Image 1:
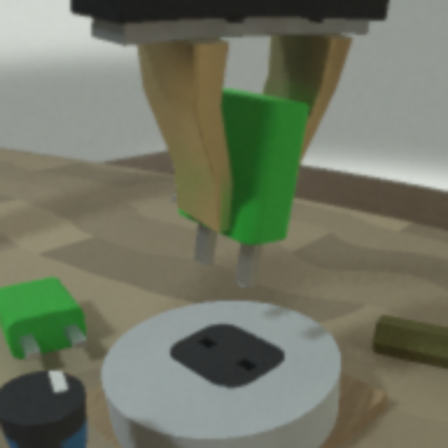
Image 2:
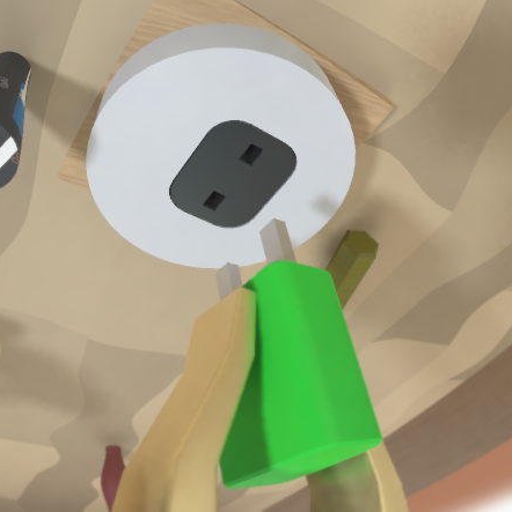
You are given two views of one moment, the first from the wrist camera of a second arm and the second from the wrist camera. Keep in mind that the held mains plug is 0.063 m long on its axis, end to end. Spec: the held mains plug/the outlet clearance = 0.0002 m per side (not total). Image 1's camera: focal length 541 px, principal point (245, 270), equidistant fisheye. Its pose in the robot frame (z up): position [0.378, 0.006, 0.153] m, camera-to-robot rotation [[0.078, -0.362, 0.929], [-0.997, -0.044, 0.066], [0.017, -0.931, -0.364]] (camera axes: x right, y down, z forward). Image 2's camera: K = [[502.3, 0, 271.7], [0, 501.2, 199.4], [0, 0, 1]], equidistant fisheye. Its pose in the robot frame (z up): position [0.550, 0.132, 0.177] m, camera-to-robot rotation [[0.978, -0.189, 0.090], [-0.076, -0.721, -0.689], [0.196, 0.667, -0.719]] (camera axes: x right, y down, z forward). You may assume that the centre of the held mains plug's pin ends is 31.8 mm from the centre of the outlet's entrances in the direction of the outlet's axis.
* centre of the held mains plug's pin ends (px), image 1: (223, 273)
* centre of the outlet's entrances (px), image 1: (226, 352)
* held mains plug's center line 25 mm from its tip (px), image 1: (233, 205)
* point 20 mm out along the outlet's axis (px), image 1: (222, 306)
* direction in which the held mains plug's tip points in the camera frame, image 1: [-0.14, 0.92, 0.36]
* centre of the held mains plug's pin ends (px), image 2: (248, 247)
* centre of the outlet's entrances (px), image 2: (232, 178)
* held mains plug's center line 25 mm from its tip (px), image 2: (266, 326)
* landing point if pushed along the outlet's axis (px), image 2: (239, 179)
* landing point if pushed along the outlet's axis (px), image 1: (229, 349)

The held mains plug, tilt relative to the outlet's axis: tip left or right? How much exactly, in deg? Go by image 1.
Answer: 11 degrees left

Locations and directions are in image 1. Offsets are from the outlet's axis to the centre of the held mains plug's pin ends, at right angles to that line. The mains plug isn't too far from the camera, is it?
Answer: Yes, it is.

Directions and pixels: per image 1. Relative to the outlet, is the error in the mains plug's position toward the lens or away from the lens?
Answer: Away from the lens

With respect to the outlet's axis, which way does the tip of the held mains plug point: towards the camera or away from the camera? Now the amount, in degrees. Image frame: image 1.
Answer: 3 degrees towards

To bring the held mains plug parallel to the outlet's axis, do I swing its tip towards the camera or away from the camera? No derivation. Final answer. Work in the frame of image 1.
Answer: away

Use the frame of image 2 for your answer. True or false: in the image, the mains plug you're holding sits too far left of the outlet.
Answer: False

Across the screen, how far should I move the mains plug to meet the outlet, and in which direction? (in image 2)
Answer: 2.3 mm to the left

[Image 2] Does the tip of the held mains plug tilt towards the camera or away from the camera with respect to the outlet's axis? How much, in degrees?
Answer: 10 degrees towards

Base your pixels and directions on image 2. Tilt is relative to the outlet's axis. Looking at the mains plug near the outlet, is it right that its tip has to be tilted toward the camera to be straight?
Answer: No
